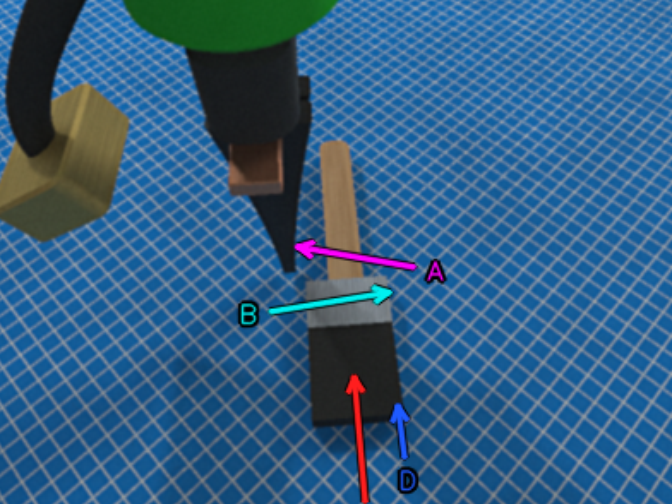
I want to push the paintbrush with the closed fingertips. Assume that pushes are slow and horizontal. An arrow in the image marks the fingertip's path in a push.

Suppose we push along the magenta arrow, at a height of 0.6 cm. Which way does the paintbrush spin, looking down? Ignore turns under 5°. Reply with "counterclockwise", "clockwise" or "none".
counterclockwise

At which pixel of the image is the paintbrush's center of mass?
[346, 286]

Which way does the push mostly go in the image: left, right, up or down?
left

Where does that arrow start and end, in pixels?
From [413, 266] to [298, 246]
